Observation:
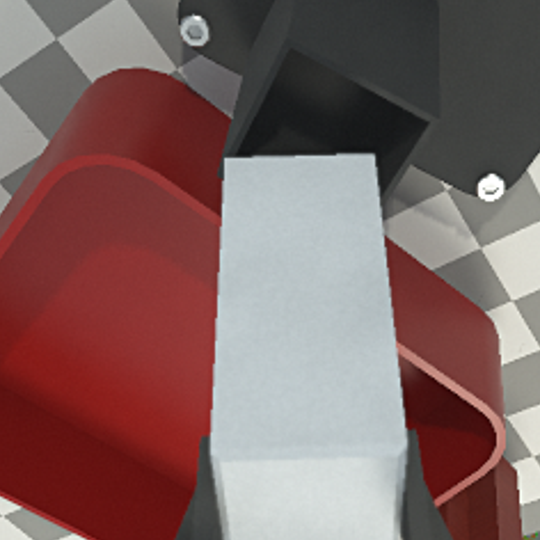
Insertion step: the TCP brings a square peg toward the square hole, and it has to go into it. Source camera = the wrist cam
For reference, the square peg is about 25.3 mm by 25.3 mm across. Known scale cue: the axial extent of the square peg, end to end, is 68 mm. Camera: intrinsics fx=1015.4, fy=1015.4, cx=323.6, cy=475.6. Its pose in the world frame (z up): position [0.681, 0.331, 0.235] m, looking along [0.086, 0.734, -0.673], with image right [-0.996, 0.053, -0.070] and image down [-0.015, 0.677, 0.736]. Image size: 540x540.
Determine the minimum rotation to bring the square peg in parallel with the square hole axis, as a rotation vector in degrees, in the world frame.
[3, 6, 0]
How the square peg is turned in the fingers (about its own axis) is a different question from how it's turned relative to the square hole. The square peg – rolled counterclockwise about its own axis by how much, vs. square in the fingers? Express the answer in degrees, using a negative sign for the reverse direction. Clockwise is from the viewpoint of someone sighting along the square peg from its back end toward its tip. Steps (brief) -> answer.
Across its tip, its midline runs from (237, 216) to (365, 212)
Square in the fingers, that would run from (237, 216) to (365, 212)
So it's rolled about 0°
Final answer: 0
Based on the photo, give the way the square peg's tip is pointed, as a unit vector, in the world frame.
[0.10, -0.06, -0.99]
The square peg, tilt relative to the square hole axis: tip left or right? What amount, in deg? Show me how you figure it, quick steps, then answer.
Tip at (301, 214)
50 mm back along its center line: (308, 419)
If it were straight, that would be at (272, 406)
The difference has a component of 37.1 px right
At about 6.8 px/mm, that's 37.1 / 6.8 = 5.5 mm
Its back end leans asin(5.5 / 50) = 6° that way, so its tip points left
Final answer: Left, 6°
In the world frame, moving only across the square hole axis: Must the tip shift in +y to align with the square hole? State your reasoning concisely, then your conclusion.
Move right ≈ 2.5 mm, along [-0.98, 0.19, 0.00]
Move away from the camera ≈ -7.0 mm, along [0.19, 0.98, 0.00]
y: 2.5 × 0.19 + -7.0 × 0.98 = -6.4 mm
Final answer: No
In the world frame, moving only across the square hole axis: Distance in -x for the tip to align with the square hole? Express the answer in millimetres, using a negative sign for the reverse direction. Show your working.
Move right ≈ 2.5 mm, along [-0.98, 0.19, 0.00]
Move away from the camera ≈ -7.0 mm, along [0.19, 0.98, 0.00]
x: 2.5 × -0.98 + -7.0 × 0.19 = -3.8 mm
Final answer: 3.8
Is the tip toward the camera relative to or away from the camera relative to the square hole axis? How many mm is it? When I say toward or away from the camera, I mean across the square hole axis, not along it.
Away, 7.0 mm
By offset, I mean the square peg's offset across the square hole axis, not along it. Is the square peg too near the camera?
No
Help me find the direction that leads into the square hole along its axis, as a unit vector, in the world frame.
[0.00, 0.00, -1.00]
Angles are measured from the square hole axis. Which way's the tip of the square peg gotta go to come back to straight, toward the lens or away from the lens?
Away
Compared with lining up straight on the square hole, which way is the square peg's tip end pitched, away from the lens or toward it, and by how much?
Toward the lens, 2°
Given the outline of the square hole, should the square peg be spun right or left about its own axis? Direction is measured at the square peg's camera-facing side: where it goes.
Right
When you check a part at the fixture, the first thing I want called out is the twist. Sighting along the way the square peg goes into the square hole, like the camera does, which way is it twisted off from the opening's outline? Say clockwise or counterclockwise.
counterclockwise
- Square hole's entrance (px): (324, 149)
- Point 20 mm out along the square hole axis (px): (316, 210)
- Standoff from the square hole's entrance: 11.2 mm
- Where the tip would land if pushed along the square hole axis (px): (306, 180)
